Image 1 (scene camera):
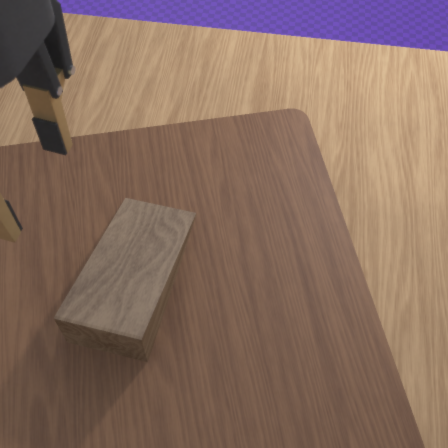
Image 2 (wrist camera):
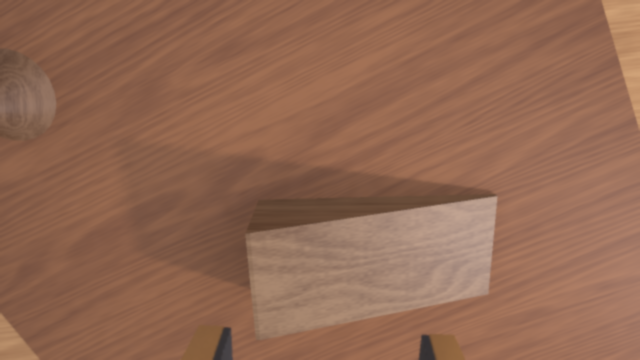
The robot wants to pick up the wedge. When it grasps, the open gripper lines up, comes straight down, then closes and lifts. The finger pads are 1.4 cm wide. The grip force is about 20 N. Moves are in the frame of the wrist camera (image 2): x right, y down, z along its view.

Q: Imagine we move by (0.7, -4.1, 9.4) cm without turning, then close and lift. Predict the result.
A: The fingers miss it, and close on air.

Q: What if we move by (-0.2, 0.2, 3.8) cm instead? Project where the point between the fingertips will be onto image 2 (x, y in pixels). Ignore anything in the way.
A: (319, 316)

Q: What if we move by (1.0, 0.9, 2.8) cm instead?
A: (354, 347)

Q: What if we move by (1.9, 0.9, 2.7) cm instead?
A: (384, 350)

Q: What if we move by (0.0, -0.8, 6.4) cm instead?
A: (323, 274)
